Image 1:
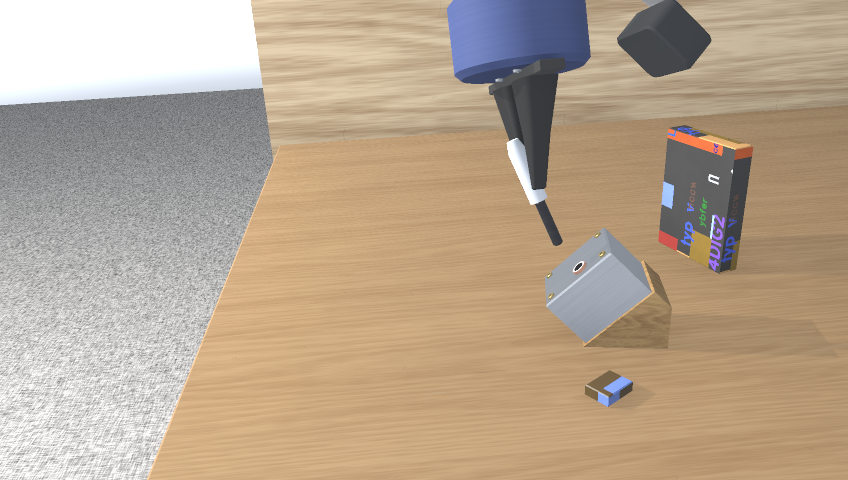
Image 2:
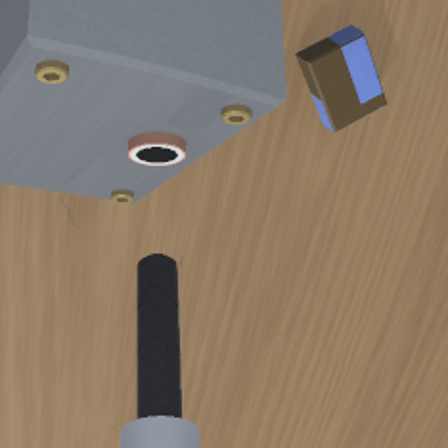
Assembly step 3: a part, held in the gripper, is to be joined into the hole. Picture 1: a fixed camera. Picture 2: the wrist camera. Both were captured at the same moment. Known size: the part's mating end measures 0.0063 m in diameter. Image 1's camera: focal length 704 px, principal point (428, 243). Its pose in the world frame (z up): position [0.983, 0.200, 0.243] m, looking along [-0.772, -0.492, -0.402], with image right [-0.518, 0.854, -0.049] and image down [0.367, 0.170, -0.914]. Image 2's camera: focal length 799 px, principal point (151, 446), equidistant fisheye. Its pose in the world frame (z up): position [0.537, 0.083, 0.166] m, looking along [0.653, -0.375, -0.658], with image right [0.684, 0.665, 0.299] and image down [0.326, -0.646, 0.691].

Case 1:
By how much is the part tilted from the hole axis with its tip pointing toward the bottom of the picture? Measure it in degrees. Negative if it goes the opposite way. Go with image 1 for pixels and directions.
21
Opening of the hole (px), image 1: (578, 266)
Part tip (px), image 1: (558, 244)
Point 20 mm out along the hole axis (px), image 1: (556, 245)
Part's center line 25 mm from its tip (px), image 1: (542, 207)
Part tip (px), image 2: (157, 262)
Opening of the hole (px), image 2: (156, 154)
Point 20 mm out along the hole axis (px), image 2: (155, 268)
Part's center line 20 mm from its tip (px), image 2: (158, 371)
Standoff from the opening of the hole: 19.3 mm
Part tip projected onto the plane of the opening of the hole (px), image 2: (158, 151)
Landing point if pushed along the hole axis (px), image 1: (580, 264)
